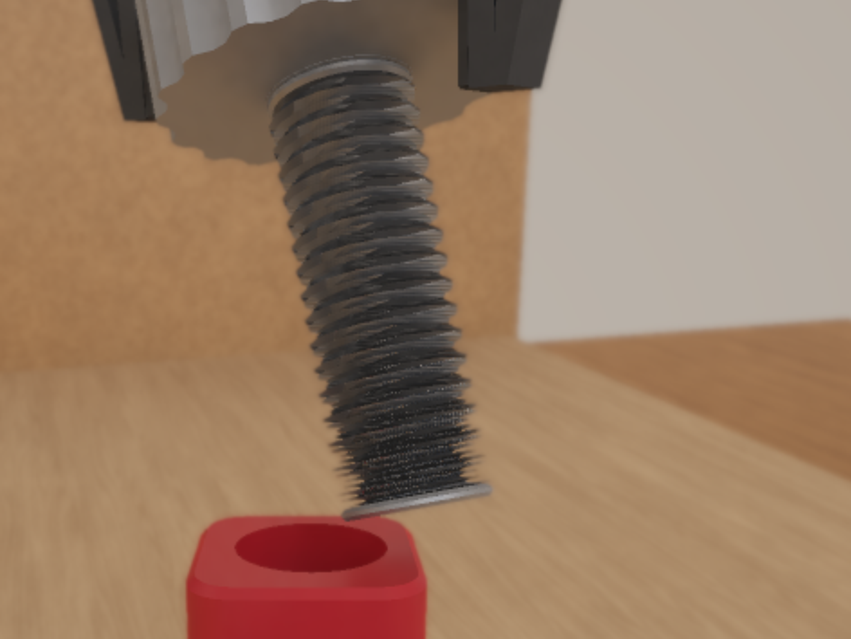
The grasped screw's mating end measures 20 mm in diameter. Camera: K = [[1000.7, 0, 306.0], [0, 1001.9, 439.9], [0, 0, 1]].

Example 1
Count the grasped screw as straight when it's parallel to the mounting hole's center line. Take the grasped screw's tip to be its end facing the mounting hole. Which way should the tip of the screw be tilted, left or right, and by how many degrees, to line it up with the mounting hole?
Left, 11 degrees
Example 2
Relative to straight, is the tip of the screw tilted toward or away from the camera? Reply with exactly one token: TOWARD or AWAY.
TOWARD
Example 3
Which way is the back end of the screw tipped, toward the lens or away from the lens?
Away from the lens
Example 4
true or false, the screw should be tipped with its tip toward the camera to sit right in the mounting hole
false
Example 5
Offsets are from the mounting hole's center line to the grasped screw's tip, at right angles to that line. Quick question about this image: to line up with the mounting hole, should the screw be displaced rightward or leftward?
It should be displaced leftward.
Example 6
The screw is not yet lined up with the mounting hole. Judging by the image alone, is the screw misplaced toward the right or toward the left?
Toward the right
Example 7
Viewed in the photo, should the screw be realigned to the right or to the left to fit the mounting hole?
Left
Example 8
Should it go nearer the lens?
No
